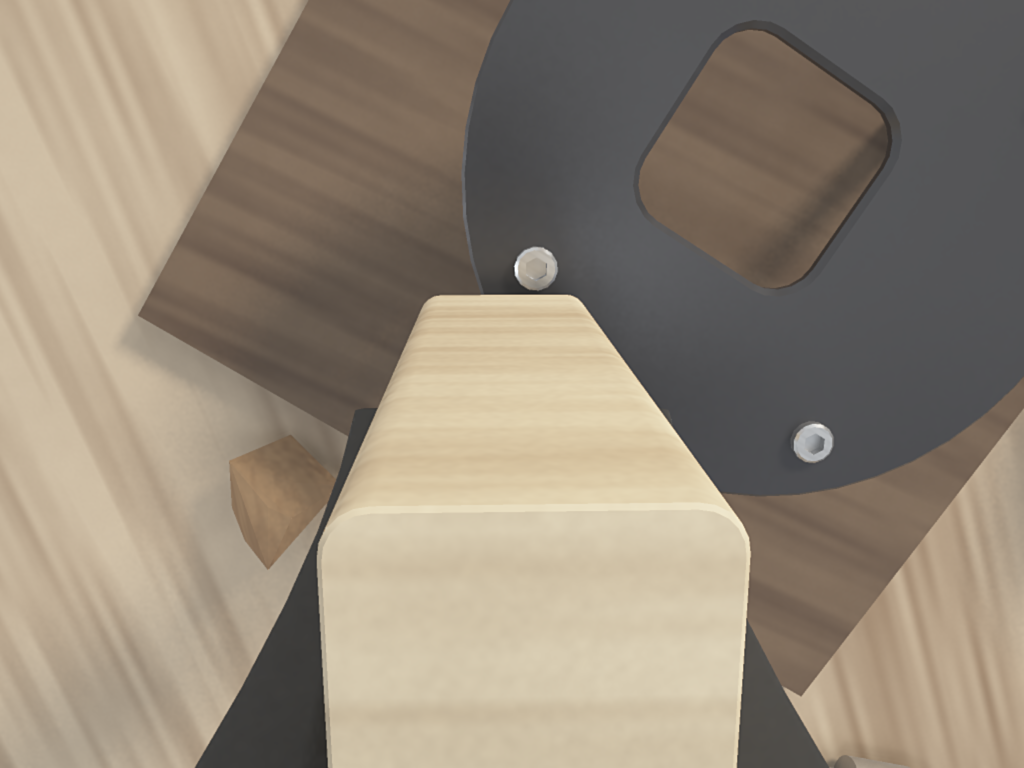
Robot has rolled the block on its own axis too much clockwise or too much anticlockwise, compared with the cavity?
anticlockwise

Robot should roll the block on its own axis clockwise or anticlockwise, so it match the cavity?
clockwise

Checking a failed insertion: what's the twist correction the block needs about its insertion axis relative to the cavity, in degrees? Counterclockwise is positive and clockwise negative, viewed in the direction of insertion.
-32.1°

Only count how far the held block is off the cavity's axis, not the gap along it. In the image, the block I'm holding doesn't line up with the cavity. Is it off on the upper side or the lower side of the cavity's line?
lower

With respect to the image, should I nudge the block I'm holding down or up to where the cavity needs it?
up

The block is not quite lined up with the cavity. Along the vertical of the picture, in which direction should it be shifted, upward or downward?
Upward

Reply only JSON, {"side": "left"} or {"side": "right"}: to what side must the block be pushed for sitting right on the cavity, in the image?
{"side": "right"}
